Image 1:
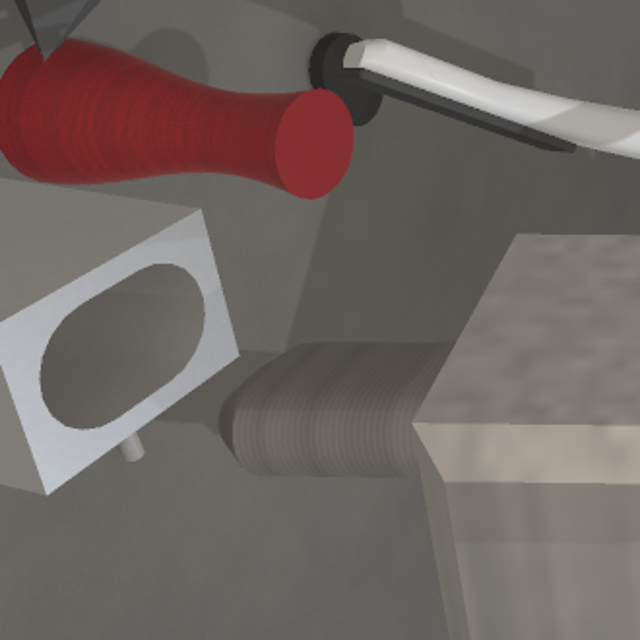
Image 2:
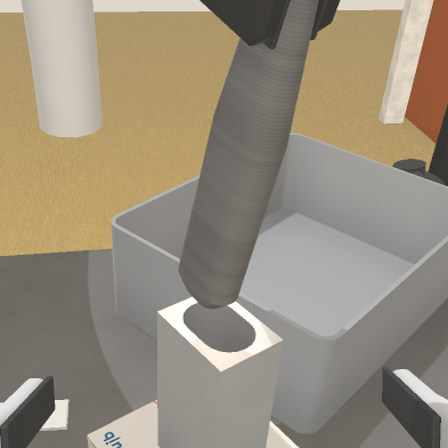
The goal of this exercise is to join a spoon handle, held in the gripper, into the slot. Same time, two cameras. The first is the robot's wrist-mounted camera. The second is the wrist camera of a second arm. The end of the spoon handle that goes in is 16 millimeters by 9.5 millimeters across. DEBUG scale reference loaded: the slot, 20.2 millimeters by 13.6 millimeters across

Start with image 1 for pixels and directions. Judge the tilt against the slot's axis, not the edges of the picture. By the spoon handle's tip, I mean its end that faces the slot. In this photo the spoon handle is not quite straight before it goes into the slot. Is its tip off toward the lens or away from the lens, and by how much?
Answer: Toward the lens, 3°

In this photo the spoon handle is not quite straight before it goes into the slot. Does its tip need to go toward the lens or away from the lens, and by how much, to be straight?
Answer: Away from the lens, 3°

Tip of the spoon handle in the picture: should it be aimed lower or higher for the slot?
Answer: higher

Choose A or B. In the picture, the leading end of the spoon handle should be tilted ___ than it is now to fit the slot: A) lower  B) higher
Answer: B

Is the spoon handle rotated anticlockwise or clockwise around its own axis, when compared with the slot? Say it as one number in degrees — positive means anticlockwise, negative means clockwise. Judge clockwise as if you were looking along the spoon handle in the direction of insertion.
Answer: 0

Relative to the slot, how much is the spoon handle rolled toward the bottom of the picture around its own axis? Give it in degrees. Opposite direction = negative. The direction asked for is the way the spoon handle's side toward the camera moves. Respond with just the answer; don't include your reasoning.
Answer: 0

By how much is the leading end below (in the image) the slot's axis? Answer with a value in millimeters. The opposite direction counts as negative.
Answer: 3.7

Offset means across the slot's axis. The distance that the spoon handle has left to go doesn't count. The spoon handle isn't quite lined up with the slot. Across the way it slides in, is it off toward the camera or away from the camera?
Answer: away

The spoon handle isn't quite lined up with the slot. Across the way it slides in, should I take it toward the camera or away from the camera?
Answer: toward
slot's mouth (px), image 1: (128, 344)
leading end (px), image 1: (249, 407)
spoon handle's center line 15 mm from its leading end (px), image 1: (382, 407)
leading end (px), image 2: (204, 294)
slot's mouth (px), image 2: (218, 325)
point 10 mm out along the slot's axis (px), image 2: (221, 292)
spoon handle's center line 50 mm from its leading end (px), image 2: (264, 76)
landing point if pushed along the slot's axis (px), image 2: (201, 337)
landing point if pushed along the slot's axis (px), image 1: (152, 387)
